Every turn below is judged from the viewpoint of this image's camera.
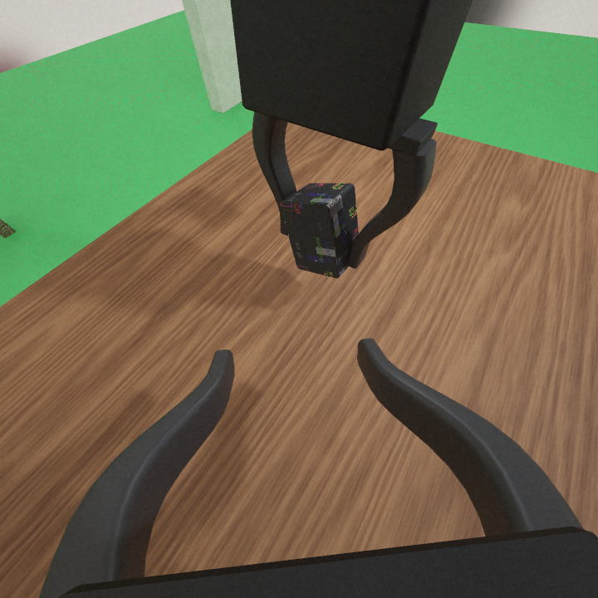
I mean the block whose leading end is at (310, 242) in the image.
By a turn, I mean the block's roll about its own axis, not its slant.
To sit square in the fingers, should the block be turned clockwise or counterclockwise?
Clockwise

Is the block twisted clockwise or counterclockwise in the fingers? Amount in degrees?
Counterclockwise, 20°
